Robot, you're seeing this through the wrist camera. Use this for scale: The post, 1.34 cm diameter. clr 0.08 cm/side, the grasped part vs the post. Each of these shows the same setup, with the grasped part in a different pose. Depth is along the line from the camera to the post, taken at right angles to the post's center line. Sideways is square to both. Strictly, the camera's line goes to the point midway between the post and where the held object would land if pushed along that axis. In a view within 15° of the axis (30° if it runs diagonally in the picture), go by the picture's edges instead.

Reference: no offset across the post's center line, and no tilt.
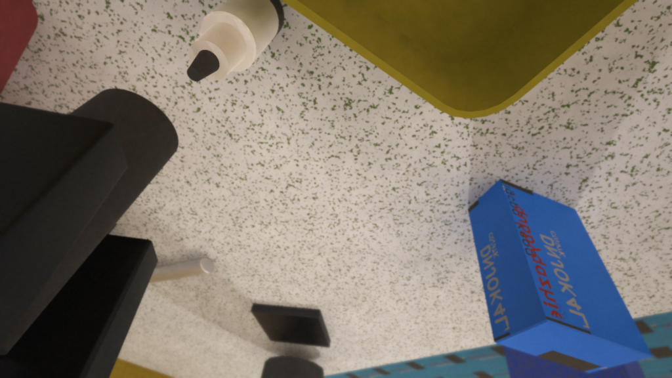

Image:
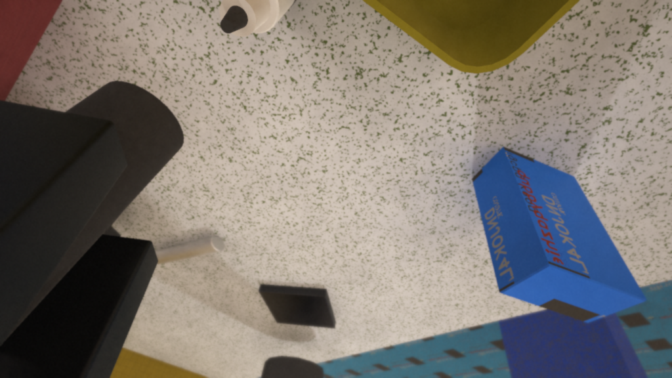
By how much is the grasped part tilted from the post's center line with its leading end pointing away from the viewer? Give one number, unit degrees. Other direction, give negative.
-7

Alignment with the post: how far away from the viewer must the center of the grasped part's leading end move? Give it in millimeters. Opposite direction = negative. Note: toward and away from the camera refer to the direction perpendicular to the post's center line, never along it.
-4

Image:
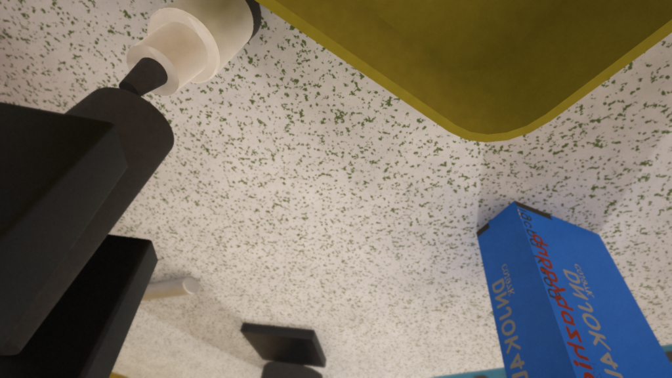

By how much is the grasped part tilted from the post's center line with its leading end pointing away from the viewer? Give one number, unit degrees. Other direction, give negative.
2

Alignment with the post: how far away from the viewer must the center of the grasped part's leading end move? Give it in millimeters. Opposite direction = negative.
-4

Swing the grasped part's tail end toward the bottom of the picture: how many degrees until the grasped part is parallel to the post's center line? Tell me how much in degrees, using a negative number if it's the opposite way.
-2

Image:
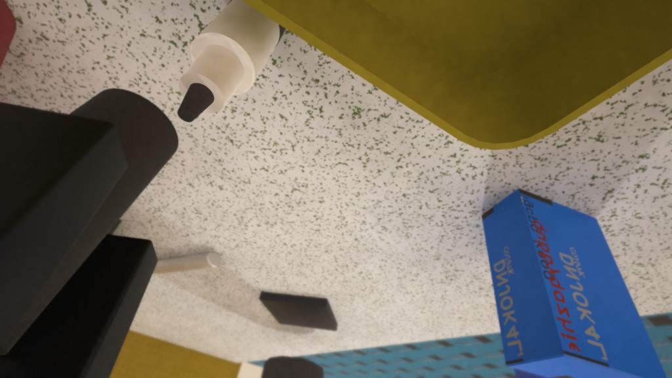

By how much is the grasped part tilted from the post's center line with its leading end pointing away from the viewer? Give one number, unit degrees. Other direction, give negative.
4

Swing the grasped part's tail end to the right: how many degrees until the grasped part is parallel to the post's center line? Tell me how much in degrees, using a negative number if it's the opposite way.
4

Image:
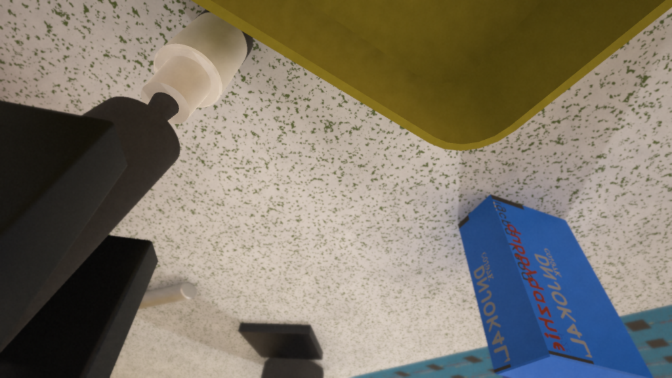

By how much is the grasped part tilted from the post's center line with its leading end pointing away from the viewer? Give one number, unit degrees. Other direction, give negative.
0

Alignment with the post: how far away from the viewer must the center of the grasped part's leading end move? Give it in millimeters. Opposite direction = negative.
2

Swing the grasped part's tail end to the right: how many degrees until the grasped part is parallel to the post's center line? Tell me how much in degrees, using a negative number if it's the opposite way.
6

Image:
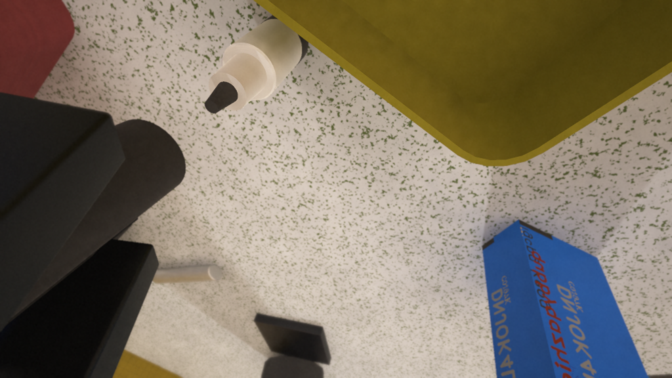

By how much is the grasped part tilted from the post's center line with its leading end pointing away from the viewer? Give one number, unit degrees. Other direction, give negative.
12

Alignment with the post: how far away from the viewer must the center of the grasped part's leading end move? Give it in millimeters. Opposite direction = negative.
-4

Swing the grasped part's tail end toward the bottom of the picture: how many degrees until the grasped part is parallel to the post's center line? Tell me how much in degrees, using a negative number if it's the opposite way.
8

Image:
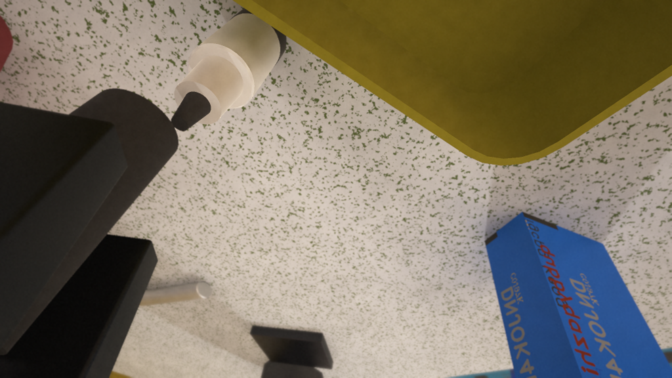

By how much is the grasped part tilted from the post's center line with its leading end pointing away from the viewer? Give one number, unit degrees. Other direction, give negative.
0

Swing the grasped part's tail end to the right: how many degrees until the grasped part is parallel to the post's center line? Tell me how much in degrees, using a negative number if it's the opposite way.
0

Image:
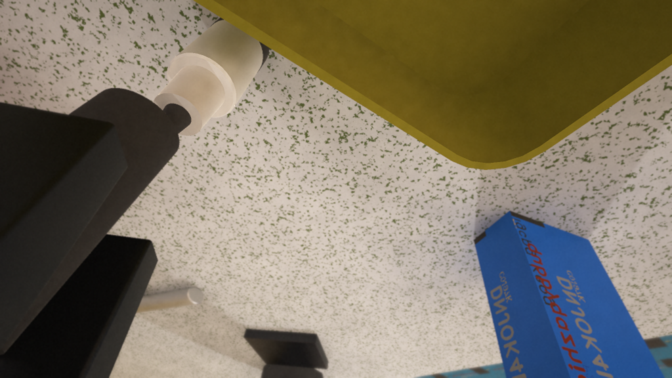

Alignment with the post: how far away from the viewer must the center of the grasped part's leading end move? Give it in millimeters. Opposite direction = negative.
0

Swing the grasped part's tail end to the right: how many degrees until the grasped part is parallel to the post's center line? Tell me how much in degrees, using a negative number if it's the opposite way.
2
